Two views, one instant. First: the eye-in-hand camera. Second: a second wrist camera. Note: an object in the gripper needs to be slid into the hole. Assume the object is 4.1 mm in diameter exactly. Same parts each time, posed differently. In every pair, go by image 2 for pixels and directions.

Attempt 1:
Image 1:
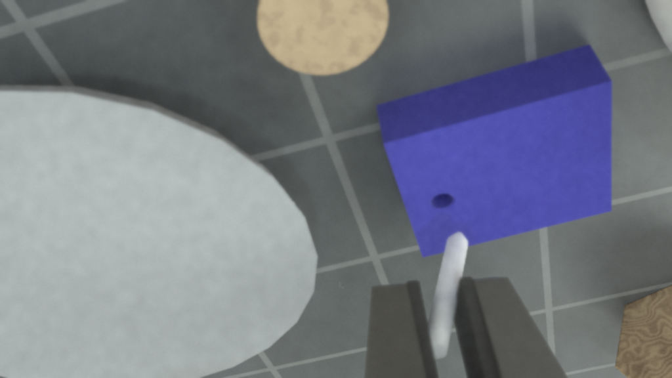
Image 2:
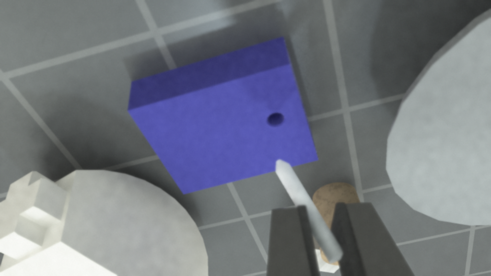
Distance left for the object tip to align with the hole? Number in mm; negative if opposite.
-1
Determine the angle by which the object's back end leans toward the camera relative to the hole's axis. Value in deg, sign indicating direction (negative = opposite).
-11
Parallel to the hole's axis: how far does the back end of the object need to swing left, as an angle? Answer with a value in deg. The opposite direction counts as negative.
19
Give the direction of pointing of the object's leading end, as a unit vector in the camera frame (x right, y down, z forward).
[-0.42, -0.73, 0.53]

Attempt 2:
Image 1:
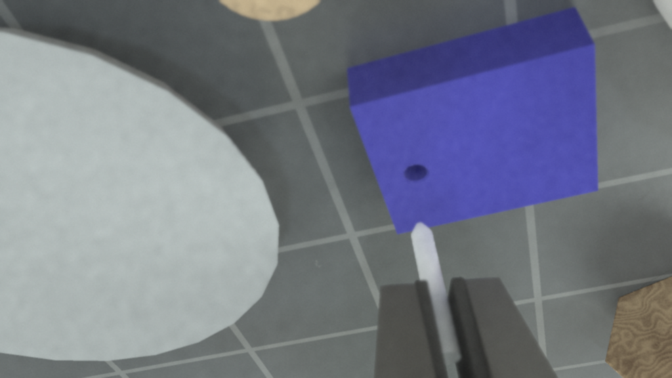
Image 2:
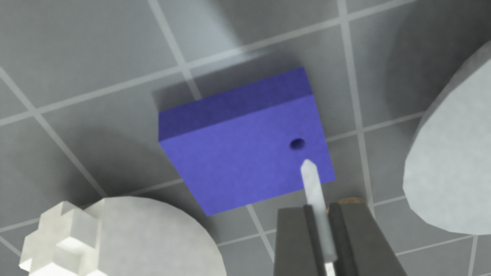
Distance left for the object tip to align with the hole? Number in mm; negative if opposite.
1
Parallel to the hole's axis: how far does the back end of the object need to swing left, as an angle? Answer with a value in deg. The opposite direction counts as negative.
-3
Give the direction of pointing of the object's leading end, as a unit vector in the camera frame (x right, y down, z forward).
[-0.08, -0.72, 0.69]
